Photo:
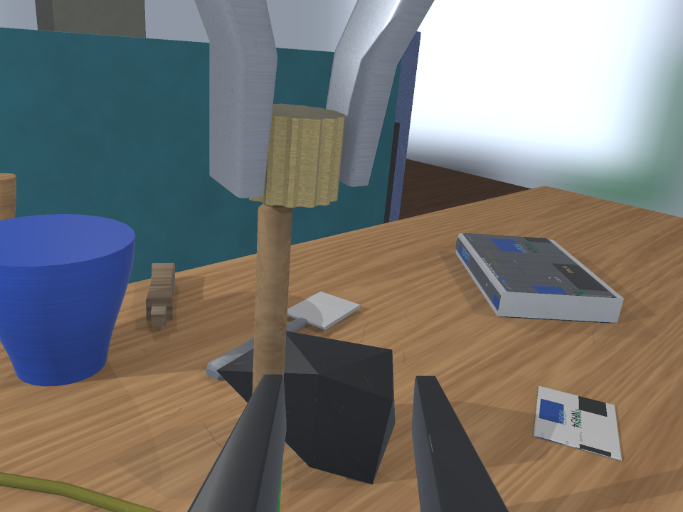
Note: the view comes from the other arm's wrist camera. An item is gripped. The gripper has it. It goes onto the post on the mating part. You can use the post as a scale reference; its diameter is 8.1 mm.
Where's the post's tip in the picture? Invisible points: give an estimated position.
(275,204)
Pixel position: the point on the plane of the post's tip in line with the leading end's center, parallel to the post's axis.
(288,206)
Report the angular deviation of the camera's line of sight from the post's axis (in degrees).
74.6
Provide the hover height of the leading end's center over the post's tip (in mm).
3.2
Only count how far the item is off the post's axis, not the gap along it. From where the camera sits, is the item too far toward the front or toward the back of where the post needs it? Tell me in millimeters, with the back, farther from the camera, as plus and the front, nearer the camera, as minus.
-1.7 mm
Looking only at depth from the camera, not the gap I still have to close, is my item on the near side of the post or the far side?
It's on the near side.
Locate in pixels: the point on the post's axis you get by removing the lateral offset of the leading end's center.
(276,190)
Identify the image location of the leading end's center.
(289,193)
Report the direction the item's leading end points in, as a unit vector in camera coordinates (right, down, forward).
[-0.09, 0.93, 0.36]
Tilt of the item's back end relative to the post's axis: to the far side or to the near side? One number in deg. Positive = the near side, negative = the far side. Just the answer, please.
1.0
